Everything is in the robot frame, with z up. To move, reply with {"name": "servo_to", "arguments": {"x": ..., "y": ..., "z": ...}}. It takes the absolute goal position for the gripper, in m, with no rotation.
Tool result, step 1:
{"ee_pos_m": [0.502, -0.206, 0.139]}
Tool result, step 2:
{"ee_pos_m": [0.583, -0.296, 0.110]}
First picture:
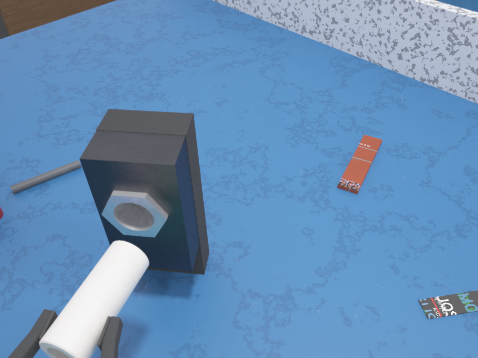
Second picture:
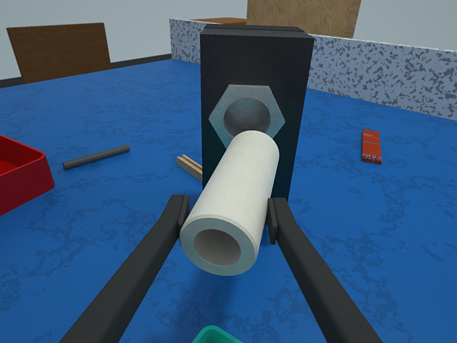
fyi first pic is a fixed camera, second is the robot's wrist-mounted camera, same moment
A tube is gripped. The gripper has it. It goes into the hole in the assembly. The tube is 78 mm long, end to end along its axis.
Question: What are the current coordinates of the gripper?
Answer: [0.583, -0.296, 0.110]

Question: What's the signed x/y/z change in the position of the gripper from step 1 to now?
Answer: [0.081, -0.090, -0.029]
